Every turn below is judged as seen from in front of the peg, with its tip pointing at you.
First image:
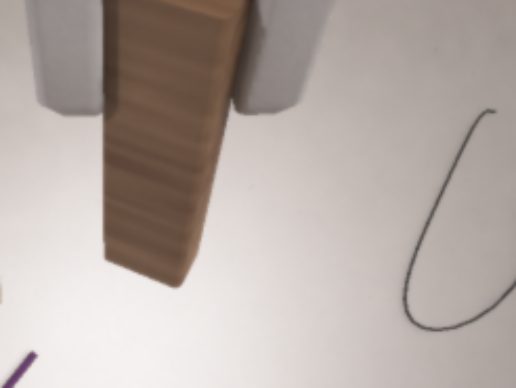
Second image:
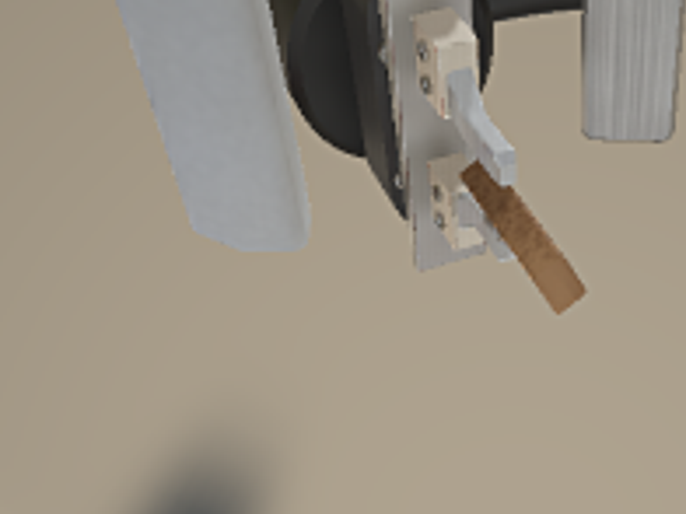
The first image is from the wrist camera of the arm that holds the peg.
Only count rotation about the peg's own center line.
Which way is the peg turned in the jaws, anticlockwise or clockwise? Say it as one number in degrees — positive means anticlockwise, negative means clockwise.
27.1
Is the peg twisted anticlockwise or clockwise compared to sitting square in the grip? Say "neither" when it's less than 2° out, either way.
Anticlockwise
